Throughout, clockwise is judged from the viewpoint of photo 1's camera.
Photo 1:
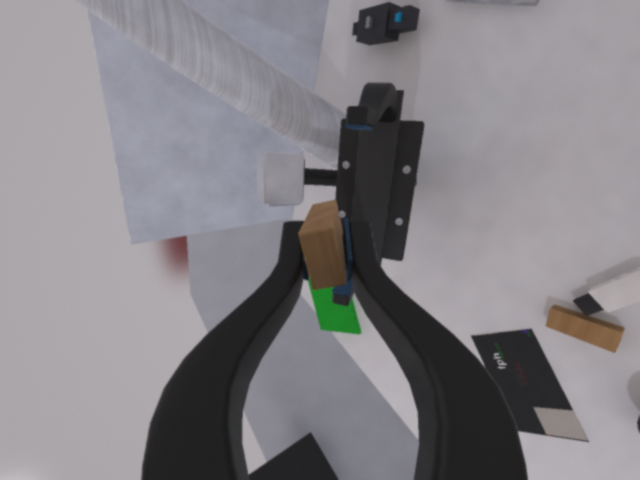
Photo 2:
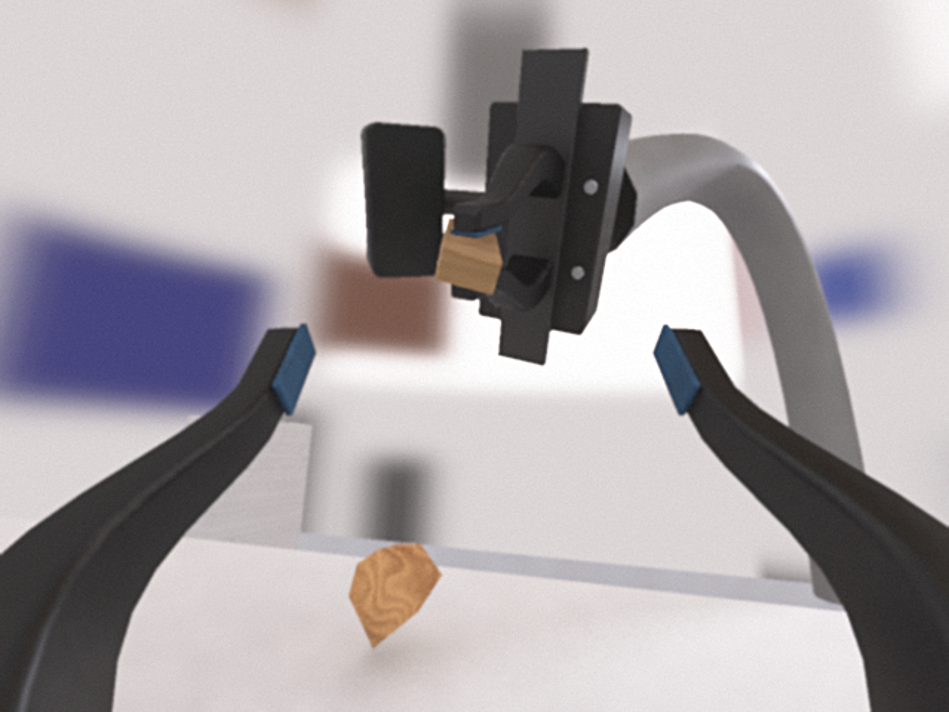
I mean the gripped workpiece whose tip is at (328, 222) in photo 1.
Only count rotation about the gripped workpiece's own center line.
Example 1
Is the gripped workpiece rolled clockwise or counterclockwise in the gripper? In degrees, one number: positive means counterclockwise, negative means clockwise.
13
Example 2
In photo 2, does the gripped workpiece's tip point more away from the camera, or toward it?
Toward
